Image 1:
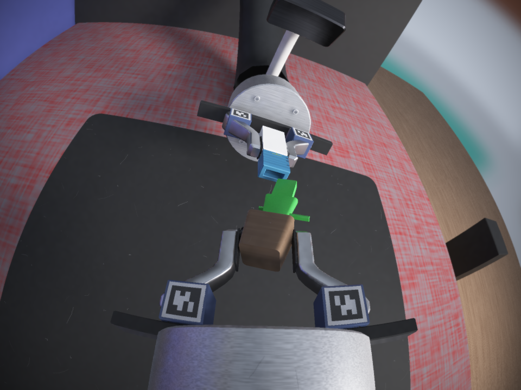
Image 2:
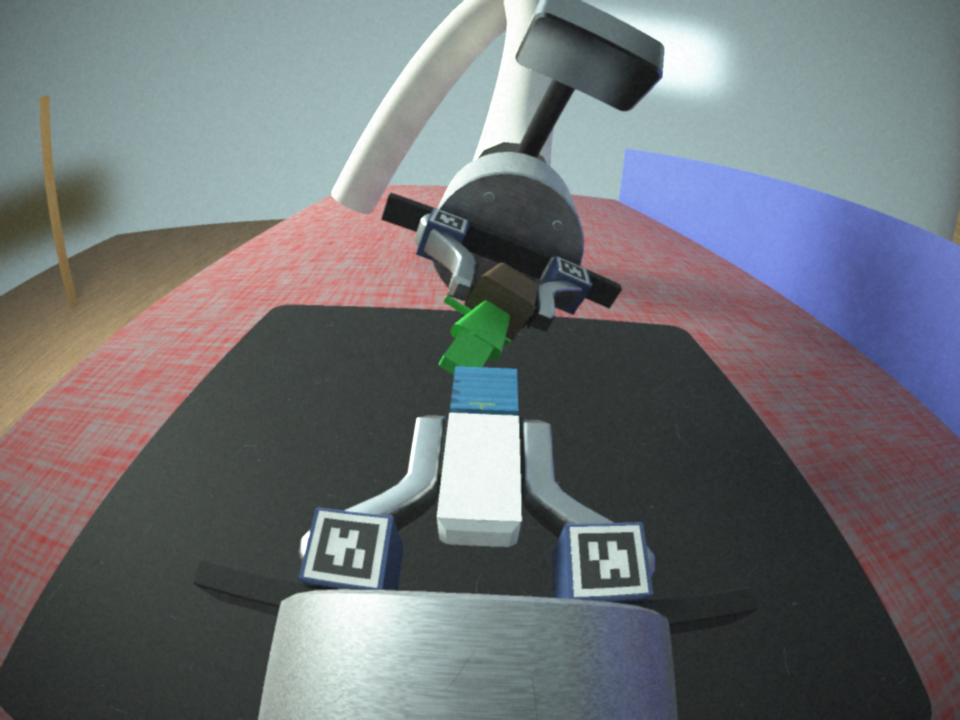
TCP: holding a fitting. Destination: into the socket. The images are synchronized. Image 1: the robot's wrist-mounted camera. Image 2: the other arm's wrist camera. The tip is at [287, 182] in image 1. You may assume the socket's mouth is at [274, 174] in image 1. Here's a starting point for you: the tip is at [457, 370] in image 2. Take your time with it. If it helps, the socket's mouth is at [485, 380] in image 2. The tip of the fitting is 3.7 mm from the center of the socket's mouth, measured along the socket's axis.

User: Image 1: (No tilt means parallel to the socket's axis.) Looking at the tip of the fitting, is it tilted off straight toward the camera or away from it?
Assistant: Away
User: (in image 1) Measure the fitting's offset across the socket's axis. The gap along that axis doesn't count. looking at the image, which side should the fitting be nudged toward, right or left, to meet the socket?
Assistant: left
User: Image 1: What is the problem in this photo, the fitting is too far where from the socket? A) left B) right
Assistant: B
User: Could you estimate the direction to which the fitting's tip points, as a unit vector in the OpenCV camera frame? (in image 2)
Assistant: [-0.33, 0.56, -0.76]
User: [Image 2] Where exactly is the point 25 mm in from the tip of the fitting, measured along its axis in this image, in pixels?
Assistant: [484, 328]
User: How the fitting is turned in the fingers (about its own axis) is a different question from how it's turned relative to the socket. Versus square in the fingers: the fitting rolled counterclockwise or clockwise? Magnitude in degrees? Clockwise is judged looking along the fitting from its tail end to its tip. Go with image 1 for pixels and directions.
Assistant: 4 degrees counterclockwise
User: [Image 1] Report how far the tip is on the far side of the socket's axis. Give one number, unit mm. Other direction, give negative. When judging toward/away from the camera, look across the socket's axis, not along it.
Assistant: 3.9
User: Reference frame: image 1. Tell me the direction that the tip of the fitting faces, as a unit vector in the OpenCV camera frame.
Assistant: [0.29, -0.62, 0.73]
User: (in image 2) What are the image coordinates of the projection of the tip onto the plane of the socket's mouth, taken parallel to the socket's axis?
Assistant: [456, 379]
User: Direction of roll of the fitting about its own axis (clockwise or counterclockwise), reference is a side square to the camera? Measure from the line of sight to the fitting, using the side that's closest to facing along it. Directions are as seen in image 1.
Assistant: Counterclockwise
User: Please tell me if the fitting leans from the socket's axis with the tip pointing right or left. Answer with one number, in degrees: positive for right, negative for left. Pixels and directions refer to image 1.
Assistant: 16
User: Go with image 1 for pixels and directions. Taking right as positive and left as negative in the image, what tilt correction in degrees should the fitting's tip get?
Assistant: -16°
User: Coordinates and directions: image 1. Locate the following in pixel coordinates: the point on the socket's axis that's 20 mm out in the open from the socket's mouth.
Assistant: [275, 198]
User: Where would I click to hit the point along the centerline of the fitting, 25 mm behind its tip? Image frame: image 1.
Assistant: [277, 210]
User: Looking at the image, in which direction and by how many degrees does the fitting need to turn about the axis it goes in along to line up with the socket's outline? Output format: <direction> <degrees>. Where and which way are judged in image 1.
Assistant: clockwise 24
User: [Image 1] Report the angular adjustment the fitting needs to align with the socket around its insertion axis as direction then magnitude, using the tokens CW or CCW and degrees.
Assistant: CW 24
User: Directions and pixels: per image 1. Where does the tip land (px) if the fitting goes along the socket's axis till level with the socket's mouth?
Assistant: [286, 178]
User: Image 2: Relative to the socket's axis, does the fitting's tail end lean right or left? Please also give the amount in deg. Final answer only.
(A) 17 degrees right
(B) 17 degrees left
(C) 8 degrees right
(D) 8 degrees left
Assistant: A
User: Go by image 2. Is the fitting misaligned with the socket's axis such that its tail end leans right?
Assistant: Yes
